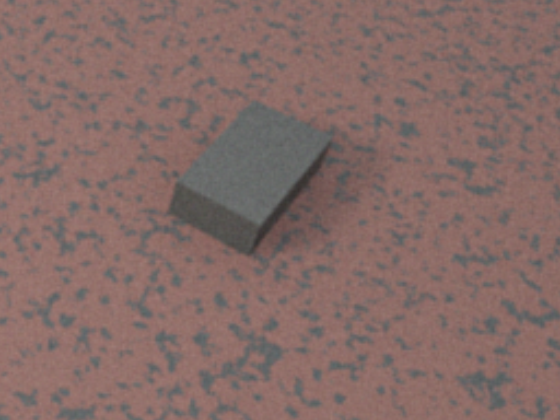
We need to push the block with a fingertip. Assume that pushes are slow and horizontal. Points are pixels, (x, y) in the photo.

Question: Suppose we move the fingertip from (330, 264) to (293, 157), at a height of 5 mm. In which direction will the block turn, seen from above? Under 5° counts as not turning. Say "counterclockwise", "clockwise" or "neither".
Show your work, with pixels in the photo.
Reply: In the photo, it goes mostly up.
The center of mass is at (251, 174). Projected to the push's height, it's at (249, 179).
The push's line passes right of the center of mass.
Pushing up, right of the center of mass, turns it counterclockwise.
Answer: counterclockwise
